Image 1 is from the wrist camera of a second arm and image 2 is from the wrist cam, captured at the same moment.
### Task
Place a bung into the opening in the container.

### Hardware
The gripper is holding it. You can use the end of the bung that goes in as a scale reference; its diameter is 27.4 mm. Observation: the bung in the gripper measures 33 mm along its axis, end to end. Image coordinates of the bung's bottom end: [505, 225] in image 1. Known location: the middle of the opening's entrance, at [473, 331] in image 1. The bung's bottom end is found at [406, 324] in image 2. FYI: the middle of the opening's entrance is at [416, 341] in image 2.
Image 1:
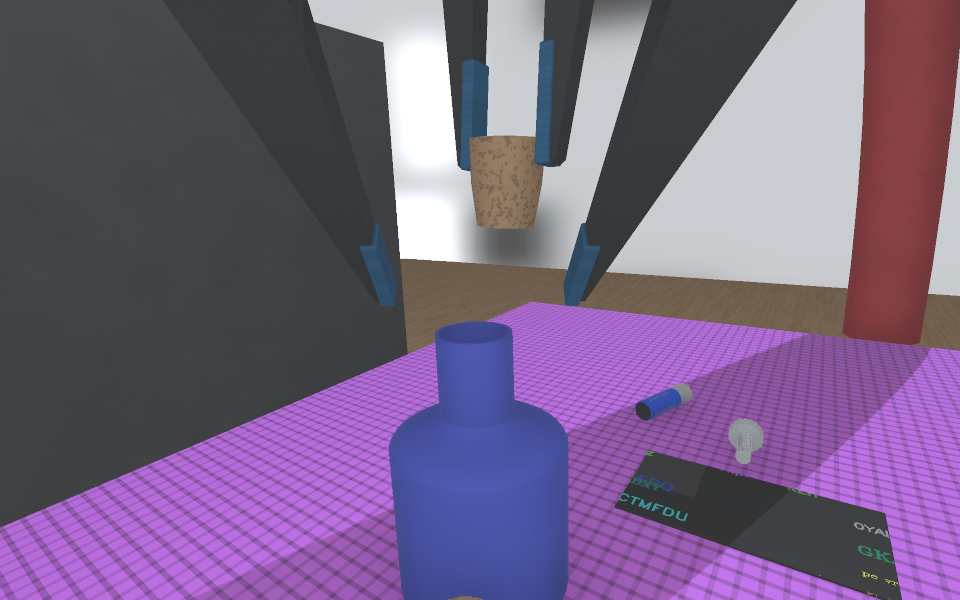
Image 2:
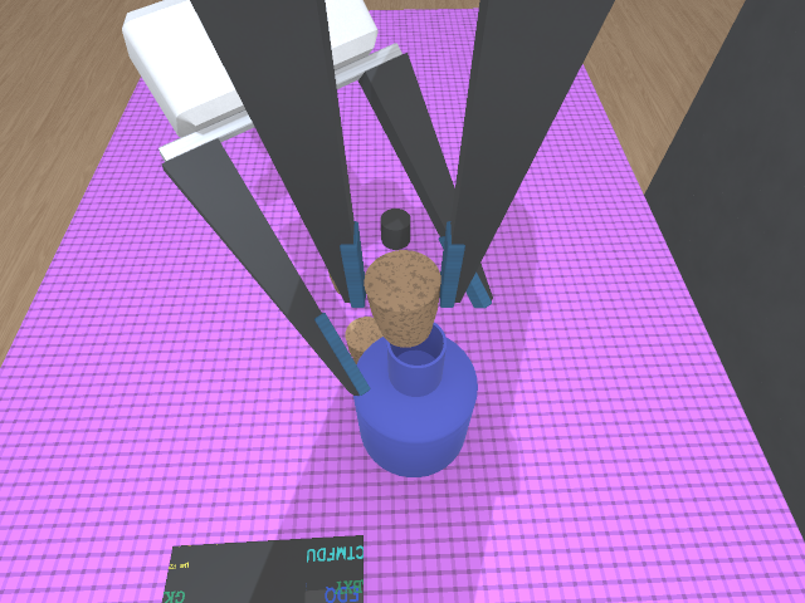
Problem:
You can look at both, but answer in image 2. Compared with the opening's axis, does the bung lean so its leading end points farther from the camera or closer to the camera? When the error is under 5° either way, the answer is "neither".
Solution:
neither
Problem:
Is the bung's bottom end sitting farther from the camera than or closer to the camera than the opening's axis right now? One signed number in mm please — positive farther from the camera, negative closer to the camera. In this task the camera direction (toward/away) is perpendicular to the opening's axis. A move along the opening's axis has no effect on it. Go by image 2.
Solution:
-16.0
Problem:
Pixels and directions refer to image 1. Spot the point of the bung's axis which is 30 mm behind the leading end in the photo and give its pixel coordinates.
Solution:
[507, 146]
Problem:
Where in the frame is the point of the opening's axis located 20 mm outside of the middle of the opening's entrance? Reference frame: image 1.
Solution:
[471, 282]
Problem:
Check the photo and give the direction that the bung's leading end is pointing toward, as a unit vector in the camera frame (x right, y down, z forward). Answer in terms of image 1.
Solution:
[-0.01, 0.97, 0.24]
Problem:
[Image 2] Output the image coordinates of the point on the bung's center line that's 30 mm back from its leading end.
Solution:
[402, 283]
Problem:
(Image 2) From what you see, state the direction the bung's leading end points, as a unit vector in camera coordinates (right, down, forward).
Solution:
[0.05, 0.56, 0.82]
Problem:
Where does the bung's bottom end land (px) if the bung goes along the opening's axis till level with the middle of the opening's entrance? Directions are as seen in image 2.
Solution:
[405, 369]
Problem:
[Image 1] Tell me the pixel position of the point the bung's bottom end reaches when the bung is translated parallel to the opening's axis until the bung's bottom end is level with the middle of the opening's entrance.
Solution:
[508, 324]
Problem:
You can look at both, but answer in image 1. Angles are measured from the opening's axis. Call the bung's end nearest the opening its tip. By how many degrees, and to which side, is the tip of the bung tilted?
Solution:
3° to the left
